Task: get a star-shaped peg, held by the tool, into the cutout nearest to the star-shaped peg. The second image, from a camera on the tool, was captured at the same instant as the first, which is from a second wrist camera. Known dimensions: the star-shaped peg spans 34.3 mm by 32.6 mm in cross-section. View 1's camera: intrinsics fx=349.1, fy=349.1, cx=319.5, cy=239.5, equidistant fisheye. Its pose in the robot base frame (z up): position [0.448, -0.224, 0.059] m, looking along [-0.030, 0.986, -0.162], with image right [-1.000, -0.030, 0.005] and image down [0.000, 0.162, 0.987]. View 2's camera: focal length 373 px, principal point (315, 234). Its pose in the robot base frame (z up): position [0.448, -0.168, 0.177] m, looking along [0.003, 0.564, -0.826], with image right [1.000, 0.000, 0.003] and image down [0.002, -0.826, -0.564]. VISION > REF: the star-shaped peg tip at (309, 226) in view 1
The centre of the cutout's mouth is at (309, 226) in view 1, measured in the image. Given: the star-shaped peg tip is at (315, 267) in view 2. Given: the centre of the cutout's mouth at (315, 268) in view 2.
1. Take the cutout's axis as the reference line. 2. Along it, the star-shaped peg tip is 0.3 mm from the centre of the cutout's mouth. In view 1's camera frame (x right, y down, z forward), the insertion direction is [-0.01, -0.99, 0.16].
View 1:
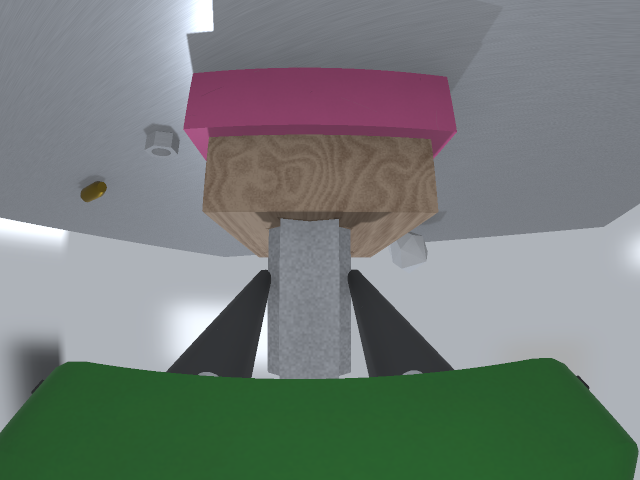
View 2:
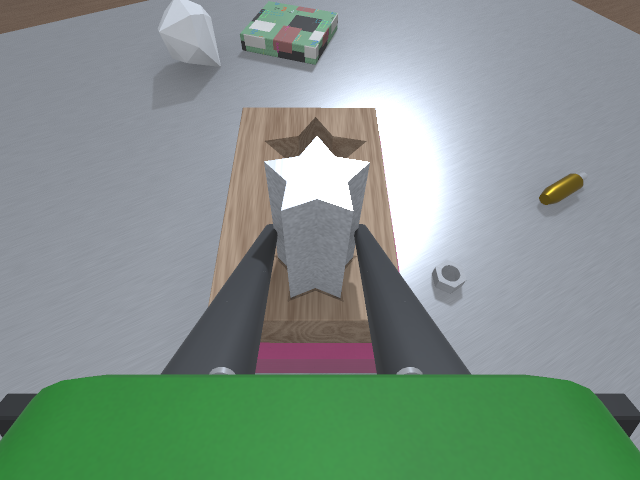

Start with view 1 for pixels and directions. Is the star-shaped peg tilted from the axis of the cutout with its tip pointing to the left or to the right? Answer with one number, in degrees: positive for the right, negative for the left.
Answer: 0

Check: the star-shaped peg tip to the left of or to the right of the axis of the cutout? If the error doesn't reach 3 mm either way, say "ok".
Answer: ok

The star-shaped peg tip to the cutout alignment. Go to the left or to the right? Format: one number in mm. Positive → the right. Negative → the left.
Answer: 0.0
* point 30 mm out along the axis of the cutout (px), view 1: (309, 301)
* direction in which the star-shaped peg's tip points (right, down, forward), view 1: [0.00, -0.99, 0.16]
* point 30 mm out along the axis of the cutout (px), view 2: (315, 229)
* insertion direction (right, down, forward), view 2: [0.00, 0.56, 0.83]
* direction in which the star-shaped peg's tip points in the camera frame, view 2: [-0.01, 0.56, 0.83]
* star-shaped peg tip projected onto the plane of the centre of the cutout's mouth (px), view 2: (315, 268)
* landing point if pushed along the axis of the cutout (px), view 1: (309, 226)
